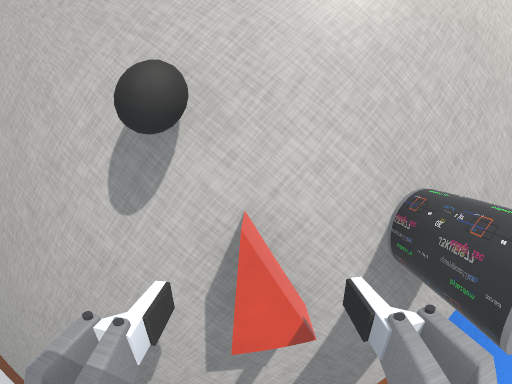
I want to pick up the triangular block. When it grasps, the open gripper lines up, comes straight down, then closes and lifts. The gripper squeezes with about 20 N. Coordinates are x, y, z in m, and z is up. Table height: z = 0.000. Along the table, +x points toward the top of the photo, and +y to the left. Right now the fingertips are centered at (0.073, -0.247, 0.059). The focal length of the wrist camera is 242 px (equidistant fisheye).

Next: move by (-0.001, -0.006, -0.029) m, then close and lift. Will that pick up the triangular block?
Yes.

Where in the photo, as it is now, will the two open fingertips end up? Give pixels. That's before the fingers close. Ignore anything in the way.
(196, 272) and (337, 268)

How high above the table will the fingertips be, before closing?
0.030 m
